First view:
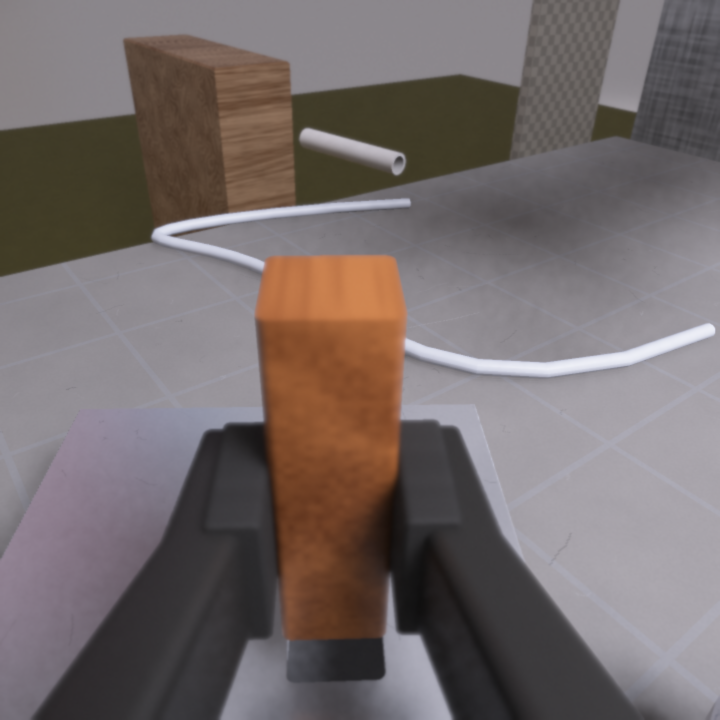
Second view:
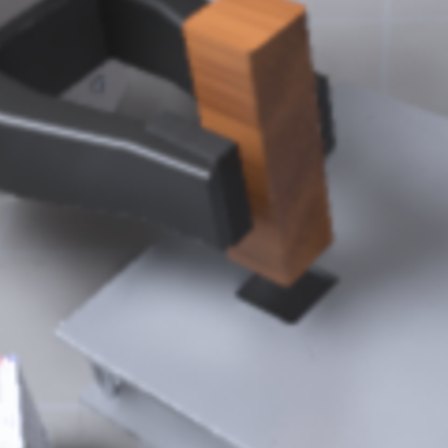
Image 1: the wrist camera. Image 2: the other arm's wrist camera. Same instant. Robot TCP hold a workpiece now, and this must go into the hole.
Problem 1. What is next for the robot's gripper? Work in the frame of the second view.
It's lined up and straight, so push it straight in.
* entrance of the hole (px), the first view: x=335, y=635
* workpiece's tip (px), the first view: x=334, y=593
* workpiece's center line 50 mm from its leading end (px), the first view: x=331, y=356
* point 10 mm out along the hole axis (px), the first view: x=335, y=601
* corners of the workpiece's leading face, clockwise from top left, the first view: x=287, y=555, x=379, y=552, x=387, y=637, x=281, y=640
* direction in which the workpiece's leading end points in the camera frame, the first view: [-0.02, 0.83, 0.55]
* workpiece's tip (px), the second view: x=281, y=247
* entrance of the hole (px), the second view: x=286, y=286
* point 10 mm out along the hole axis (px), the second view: x=281, y=255
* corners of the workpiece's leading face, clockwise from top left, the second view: x=225, y=256, x=275, y=210, x=336, y=239, x=287, y=287
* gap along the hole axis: 0.0122 m
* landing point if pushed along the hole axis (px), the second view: x=287, y=286
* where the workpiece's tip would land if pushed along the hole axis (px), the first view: x=334, y=635
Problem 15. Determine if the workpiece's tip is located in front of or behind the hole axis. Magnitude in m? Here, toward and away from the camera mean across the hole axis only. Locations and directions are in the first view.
behind, 0.0001 m
